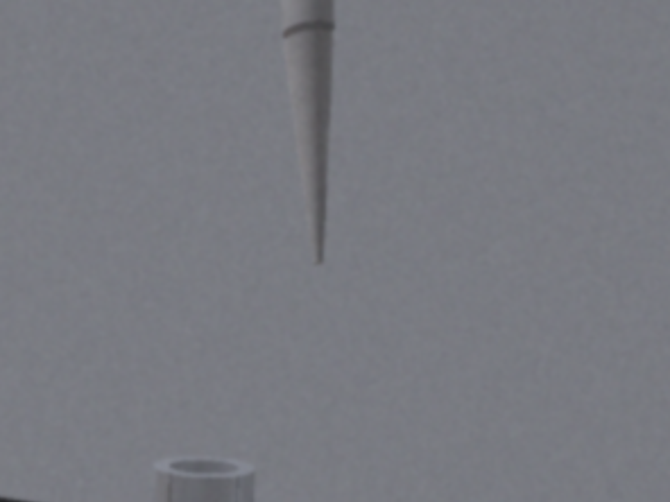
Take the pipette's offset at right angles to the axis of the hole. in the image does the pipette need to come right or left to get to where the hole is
left

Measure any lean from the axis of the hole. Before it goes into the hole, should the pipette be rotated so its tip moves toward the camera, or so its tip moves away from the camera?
It should be rotated so its tip moves away from the camera.

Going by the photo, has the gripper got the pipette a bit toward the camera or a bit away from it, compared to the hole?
A bit away from the camera, 12.3 mm.

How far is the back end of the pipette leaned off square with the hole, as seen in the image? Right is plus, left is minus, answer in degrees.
-4.4°

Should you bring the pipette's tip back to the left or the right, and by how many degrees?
The left, 4.4°

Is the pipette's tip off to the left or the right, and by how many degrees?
The right, 4.4°
